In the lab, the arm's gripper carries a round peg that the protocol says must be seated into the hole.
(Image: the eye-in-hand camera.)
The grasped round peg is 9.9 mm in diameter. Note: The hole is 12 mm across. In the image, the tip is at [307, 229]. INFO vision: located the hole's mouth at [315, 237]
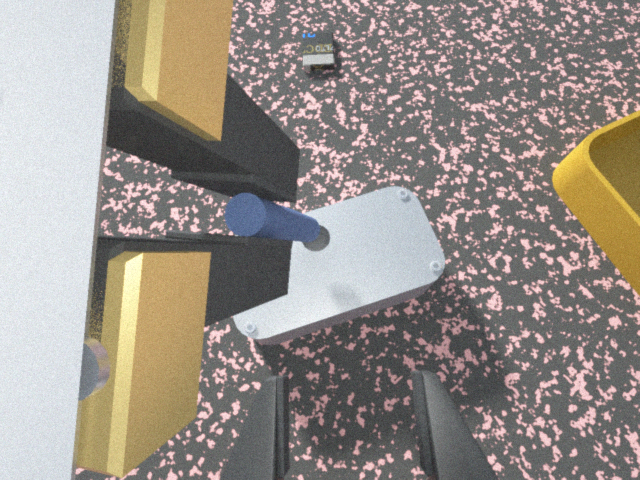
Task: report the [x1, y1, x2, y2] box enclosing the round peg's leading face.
[294, 216, 319, 242]

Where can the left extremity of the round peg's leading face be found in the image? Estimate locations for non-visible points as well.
[294, 231]

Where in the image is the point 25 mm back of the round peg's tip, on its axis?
[288, 225]

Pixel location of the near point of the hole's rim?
[318, 251]

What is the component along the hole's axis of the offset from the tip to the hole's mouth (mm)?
13.1

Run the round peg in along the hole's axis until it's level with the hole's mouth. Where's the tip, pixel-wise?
[309, 241]

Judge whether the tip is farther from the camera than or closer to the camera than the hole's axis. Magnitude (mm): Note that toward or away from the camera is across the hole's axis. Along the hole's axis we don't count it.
1.1 mm closer

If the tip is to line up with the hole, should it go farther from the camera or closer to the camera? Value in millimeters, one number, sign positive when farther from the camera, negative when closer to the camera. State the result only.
1.1

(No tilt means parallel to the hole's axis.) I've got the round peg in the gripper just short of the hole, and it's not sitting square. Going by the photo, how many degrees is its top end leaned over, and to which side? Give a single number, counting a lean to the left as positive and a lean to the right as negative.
12°

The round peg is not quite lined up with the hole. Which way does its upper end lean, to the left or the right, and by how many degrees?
To the left, 12°

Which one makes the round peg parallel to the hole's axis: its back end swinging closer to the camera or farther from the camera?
farther

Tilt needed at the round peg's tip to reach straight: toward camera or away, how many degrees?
Toward, 17°
